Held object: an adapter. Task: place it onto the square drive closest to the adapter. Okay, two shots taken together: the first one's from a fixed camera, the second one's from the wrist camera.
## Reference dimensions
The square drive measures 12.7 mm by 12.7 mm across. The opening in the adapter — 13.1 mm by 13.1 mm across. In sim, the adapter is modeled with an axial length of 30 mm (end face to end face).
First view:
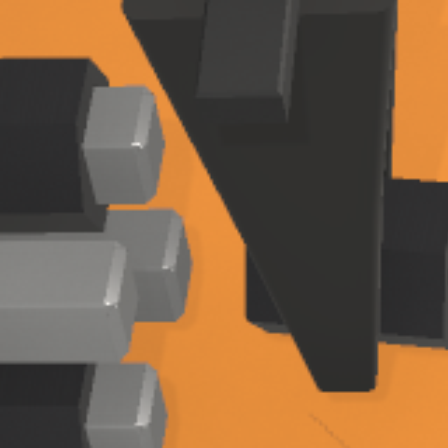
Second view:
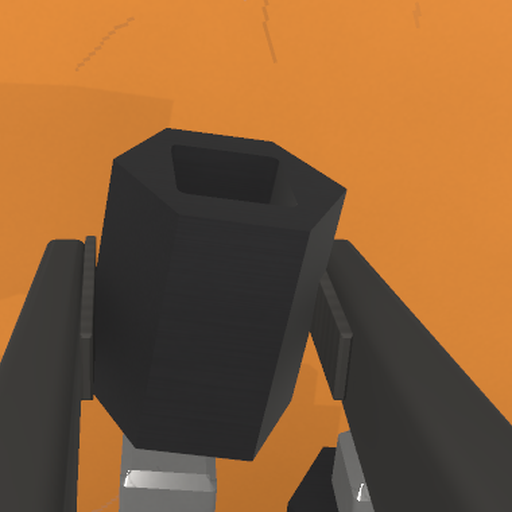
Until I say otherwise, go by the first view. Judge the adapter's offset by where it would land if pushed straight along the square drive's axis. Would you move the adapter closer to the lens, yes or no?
No

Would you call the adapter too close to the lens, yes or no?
Yes

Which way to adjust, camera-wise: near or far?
Far.

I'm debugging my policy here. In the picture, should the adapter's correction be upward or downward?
Downward

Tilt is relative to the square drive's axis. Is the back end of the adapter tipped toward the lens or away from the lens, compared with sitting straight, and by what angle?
Toward the lens, 4°

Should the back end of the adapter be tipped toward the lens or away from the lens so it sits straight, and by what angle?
Away from the lens, 4°

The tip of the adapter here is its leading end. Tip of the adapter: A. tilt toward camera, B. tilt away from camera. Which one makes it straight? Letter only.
A

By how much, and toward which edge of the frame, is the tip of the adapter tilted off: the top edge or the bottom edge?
5° toward the top edge
